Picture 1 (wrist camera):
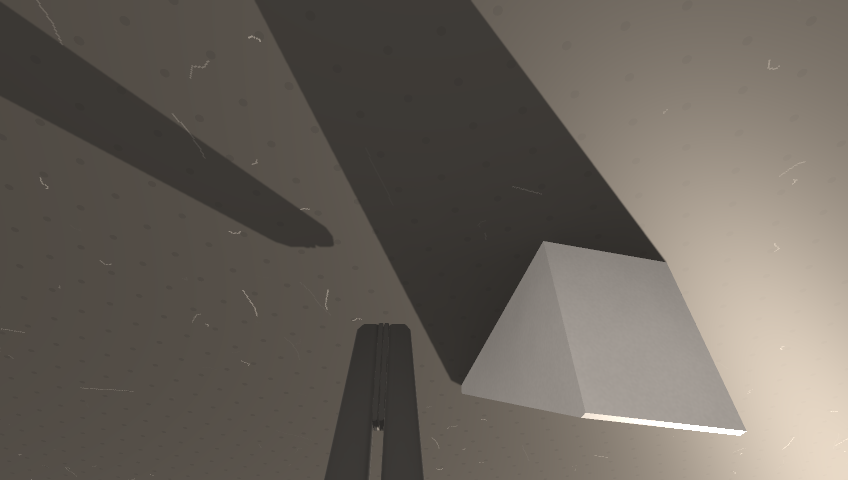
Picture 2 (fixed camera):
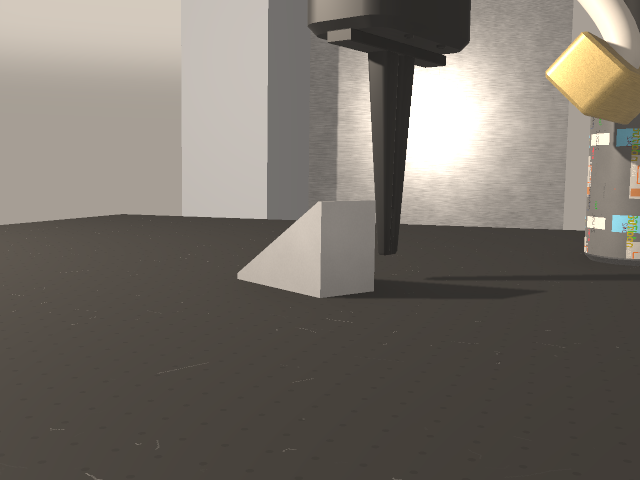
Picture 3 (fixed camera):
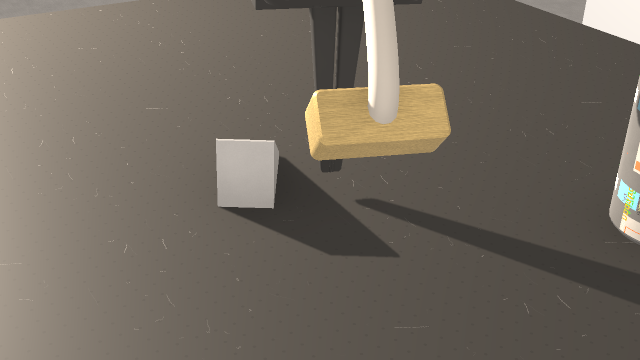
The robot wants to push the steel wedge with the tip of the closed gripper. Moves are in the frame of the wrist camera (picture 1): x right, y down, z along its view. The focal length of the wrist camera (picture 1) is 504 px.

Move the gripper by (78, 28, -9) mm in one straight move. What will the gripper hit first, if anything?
The steel wedge

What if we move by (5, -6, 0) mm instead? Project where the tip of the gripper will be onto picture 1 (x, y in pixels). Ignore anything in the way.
(404, 306)

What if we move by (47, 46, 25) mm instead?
(546, 467)
